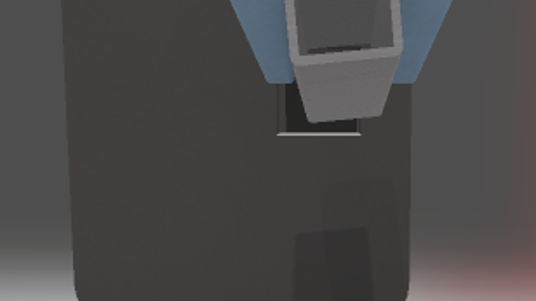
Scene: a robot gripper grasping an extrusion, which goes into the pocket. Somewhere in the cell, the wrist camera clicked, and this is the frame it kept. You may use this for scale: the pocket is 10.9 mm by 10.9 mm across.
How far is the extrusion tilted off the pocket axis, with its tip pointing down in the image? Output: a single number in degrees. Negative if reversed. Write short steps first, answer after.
Tip at (341, 79)
50 mm back along its center line: (342, 7)
If it were straight, that would be at (342, 7)
The difference has a component of 0.0 px down in the image
At about 11.81 px/mm, that's 0.0 / 11.81 = 0.0 mm
Its tail end leans asin(0.0 / 50) = 0° that way
Answer: 0
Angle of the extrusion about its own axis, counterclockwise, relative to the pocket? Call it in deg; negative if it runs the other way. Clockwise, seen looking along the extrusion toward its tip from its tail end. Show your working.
Across its tip, its midline runs from (303, 83) to (379, 76)
Matched to the pocket, that would run from (303, 79) to (379, 79)
So it's rolled about 5° counterclockwise
Answer: 5
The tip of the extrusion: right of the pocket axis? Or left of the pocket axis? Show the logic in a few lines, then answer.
Tip at (341, 79), pocket at (318, 91)
Gap along the axis ≈ 6.0 mm
Pushed straight in, it lands at (341, 85)
Its miss has a component of 22.9 px right
Scale that way ≈ 7.34 px/mm
Offset = 22.9 / 7.34 = 3.1 mm
Answer: Right
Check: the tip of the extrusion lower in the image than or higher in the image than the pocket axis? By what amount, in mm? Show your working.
Tip at (341, 79), pocket at (318, 91)
Gap along the axis ≈ 6.0 mm
Pushed straight in, it lands at (341, 85)
Its miss has a component of 5.5 px up in the image
Scale that way ≈ 7.7 px/mm
Offset = 5.5 / 7.7 = 0.7 mm
Answer: Higher, 0.7 mm
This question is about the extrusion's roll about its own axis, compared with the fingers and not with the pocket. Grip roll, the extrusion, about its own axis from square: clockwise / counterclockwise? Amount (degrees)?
Counterclockwise, 5°
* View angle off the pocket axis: 7°
